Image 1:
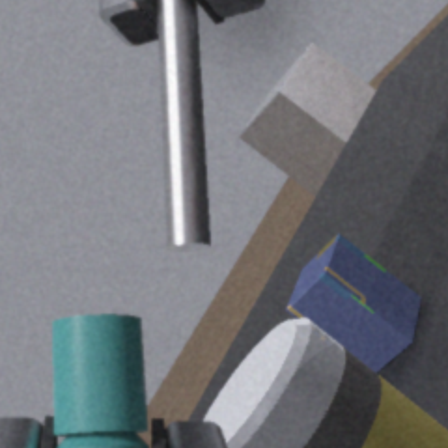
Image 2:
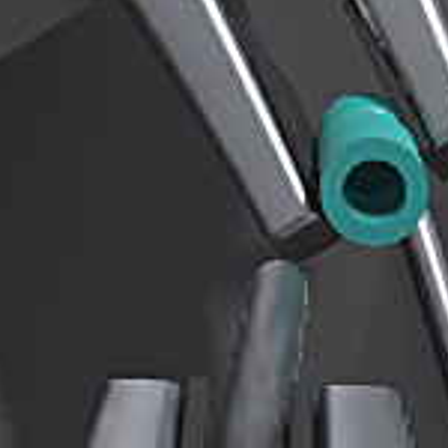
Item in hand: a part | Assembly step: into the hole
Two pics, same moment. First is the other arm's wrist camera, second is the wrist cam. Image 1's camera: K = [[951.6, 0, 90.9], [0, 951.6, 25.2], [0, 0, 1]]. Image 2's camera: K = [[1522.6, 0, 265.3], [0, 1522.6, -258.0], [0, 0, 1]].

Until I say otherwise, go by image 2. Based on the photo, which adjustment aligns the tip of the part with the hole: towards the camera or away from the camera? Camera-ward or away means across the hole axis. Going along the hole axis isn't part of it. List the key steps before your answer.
Image 2: tip at [278, 290], hole at [374, 191]
Image 1: tip at [188, 247], hole at [96, 321]
Let g be the gap along the axis, d the offset away from image 2's camera, and s the offset to the right in image 2
s ≈ -10.0 mm
In image 2 it looks 7.0 mm out along the axis: 0.26 g + 0.96 d + 0.12 s = 7.0
In image 1 it looks 8.2 mm out along the axis: 0.99 g - 0.13 d - 0.07 s = 8.2
Solving: g = 8.4 mm, d = 6.3 mm
So: towards

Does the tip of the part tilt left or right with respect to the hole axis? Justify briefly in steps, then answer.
Tip at [278, 290]
30 mm back along its center line: [256, 421]
If it were straight, that would be at [274, 424]
The difference has a component of 18.2 px left
At about 13.5 px/mm, that's 18.2 / 13.5 = 1.3 mm
Its back end leans asin(1.3 / 30) = 2° that way, so its tip points right
So: right
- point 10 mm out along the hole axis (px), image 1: [93, 237]
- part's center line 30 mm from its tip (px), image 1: [178, 25]
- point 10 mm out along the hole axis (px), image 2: [380, 220]
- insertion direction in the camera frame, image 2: [0.02, 0.03, 1.00]
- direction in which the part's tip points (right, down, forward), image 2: [0.06, 0.04, 1.00]
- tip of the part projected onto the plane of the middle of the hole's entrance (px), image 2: [279, 262]
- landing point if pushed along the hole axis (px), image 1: [194, 318]
